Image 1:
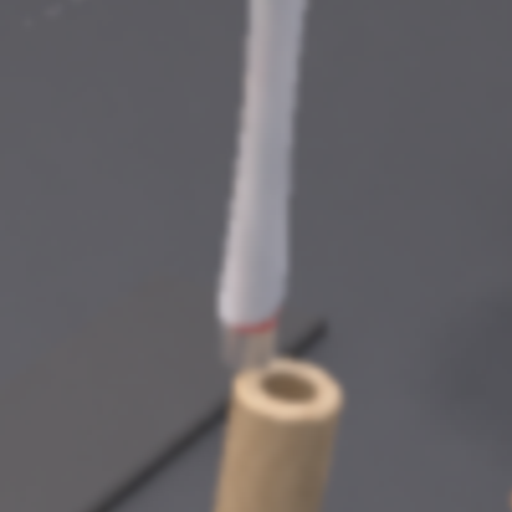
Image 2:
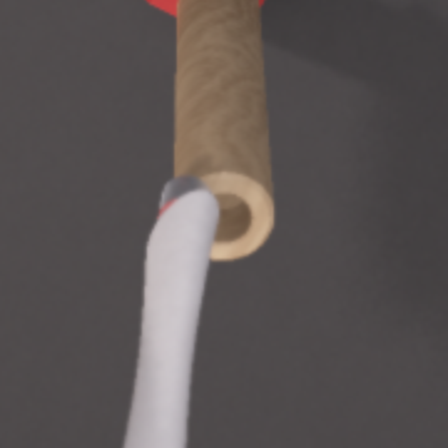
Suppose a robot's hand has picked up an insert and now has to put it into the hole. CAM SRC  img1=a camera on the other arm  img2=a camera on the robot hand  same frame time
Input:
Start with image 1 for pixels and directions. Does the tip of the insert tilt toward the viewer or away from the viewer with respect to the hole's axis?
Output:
Away
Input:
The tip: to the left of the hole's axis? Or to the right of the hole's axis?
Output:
Left
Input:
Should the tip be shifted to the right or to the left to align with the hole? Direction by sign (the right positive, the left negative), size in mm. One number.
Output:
3.6
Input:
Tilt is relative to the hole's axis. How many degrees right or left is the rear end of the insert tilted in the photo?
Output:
4° left.
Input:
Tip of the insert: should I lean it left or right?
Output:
Left.
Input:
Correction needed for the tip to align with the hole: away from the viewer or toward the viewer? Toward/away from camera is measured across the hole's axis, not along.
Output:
Toward
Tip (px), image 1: (247, 358)
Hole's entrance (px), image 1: (289, 386)
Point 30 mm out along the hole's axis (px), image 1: (351, 27)
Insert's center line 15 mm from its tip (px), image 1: (261, 188)
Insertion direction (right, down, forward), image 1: [-0.14, 0.77, 0.62]
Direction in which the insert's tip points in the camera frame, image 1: [-0.08, 0.75, 0.65]
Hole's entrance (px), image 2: (223, 220)
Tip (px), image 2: (187, 196)
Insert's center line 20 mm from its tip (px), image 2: (167, 346)
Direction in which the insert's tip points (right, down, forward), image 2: [0.09, -0.71, 0.70]
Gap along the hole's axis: 0.8 mm
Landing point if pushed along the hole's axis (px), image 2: (187, 191)
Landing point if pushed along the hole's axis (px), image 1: (245, 367)
